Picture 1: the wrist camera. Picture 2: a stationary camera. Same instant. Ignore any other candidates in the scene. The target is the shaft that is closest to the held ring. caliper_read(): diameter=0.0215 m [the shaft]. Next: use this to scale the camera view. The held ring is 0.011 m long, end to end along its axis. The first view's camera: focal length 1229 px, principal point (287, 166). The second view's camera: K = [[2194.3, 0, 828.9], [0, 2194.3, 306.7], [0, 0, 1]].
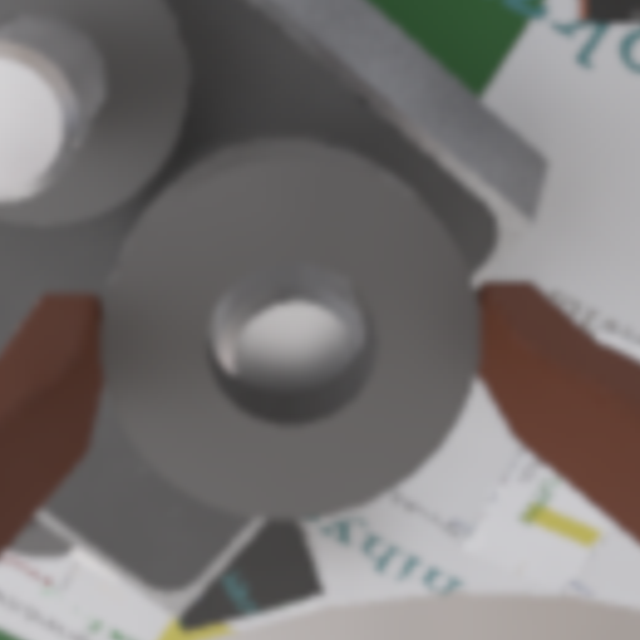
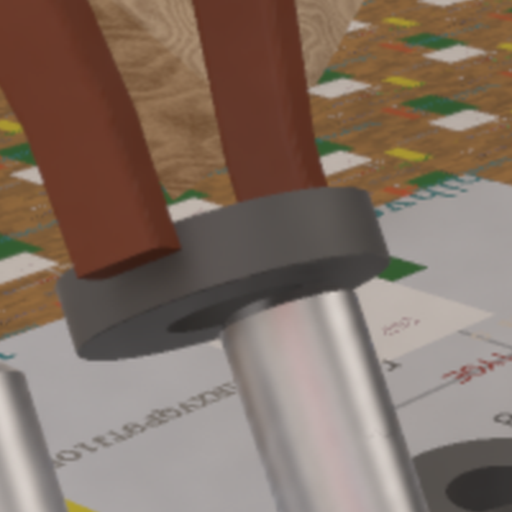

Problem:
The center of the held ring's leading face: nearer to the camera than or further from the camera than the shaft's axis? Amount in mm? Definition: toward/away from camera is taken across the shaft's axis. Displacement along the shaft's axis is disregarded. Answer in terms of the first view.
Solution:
Nearer, 7 mm
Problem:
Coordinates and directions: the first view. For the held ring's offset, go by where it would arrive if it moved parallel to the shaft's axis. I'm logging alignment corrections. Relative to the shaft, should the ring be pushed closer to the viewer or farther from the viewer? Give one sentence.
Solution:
It should be pushed farther from the viewer.
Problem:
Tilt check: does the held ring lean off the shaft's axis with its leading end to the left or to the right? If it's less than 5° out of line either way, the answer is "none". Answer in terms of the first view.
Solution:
none
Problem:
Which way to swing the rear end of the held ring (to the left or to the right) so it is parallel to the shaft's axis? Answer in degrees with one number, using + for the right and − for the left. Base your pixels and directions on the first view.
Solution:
0.0
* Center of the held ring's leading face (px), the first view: (287, 317)
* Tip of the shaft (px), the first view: (295, 363)
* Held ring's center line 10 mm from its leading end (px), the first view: (292, 342)
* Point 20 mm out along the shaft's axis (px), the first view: (305, 422)
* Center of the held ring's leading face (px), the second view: (237, 309)
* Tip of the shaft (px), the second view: (284, 301)
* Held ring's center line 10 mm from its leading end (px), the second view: (217, 247)
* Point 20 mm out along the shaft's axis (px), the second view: (243, 179)
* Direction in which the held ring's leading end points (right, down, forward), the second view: [0.33, 0.94, -0.08]
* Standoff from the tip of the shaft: 1 mm
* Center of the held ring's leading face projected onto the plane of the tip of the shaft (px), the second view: (240, 317)
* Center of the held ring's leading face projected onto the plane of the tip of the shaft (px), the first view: (287, 314)
